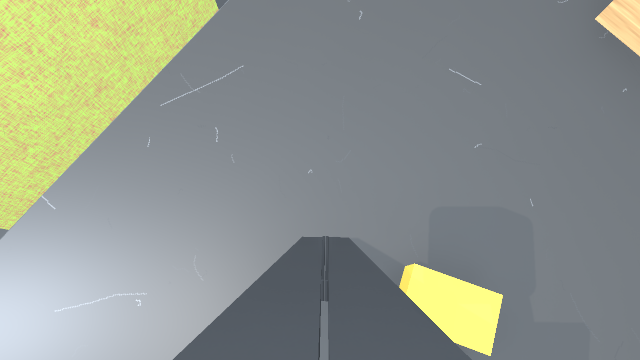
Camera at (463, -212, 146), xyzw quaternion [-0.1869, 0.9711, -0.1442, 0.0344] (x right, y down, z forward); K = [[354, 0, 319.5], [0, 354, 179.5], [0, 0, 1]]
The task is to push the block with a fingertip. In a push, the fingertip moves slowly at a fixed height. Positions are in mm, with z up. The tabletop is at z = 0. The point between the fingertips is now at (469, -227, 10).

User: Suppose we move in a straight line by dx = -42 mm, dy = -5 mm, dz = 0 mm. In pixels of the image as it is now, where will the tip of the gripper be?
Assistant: (435, 275)

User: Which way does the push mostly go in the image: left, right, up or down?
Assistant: right

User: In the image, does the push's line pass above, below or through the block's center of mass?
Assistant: Above it

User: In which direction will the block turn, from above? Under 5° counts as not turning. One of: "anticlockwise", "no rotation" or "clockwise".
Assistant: clockwise

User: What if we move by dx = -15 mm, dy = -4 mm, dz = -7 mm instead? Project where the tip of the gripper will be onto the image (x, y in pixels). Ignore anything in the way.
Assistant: (364, 251)
